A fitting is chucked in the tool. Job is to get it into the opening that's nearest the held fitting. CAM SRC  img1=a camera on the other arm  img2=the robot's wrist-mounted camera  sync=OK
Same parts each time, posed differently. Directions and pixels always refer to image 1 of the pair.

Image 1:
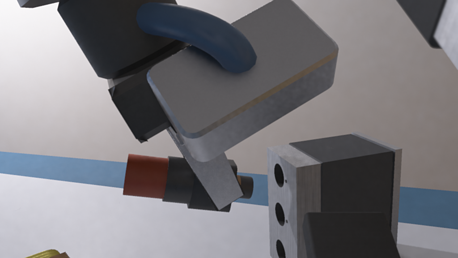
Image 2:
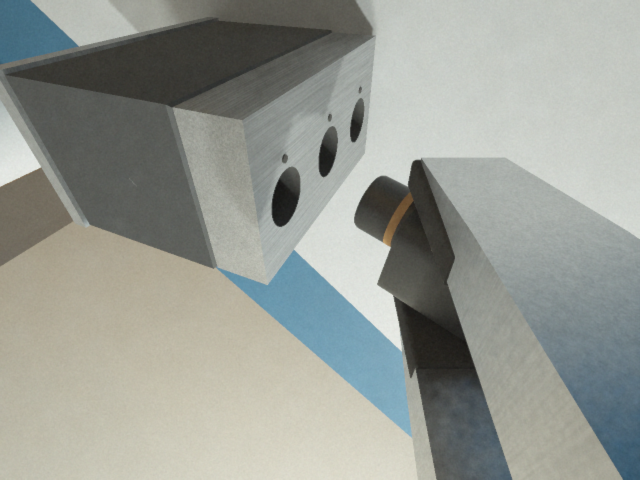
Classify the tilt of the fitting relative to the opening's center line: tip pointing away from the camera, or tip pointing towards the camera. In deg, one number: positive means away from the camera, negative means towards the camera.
-2

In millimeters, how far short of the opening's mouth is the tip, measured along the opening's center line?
19.2 mm

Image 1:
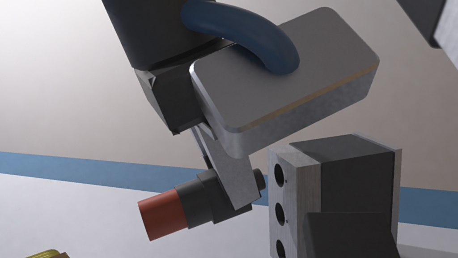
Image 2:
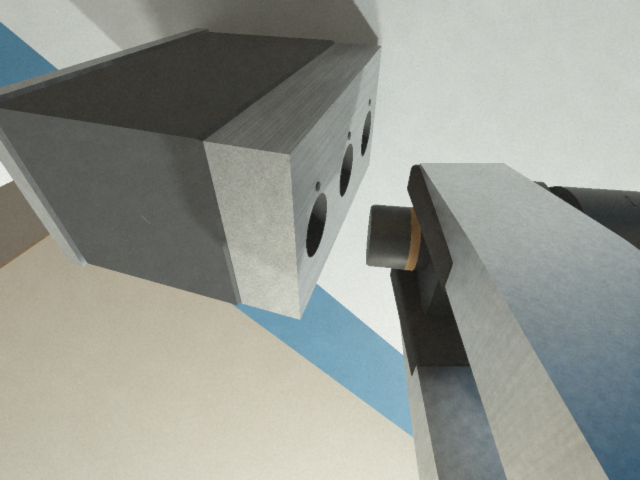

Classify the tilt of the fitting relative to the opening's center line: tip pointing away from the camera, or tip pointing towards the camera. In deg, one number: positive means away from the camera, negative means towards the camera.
-4

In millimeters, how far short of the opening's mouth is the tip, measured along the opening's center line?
11.6 mm
